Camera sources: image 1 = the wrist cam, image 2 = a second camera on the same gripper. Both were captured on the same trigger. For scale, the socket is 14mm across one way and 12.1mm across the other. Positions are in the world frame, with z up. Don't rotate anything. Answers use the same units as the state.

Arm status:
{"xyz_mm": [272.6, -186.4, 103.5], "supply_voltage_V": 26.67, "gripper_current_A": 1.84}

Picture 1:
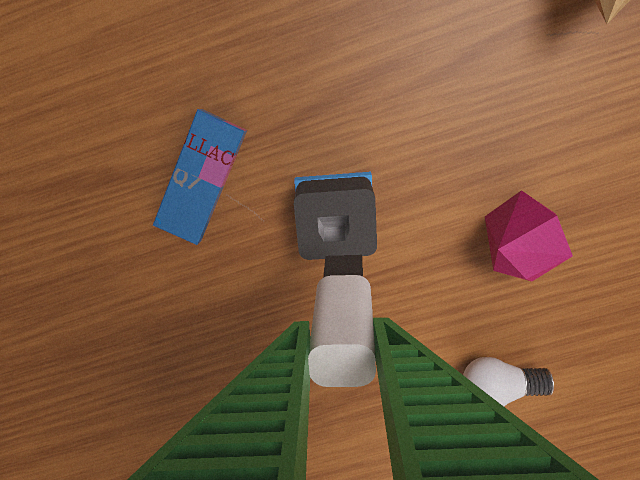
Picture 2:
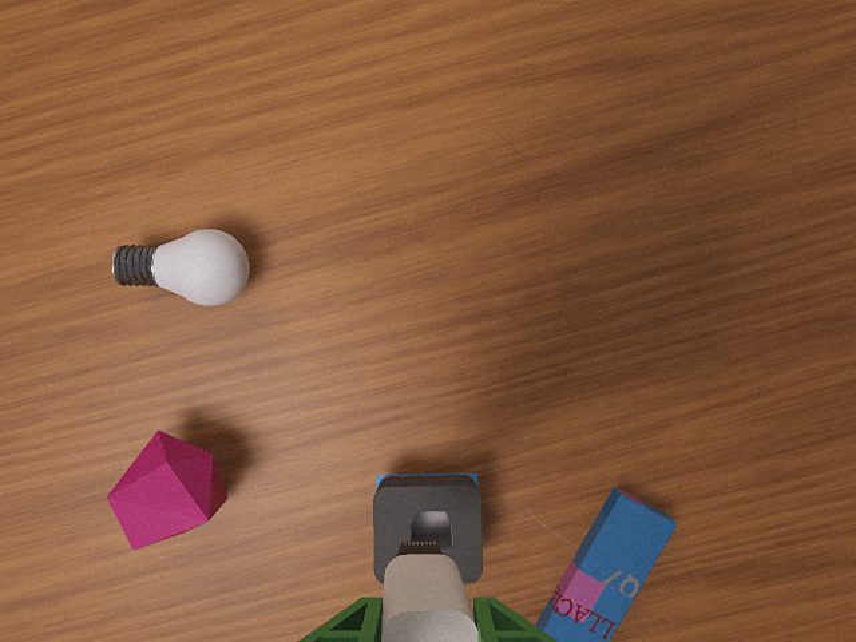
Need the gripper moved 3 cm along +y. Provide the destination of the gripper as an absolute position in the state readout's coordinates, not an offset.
[272.6, -156.4, 103.5]
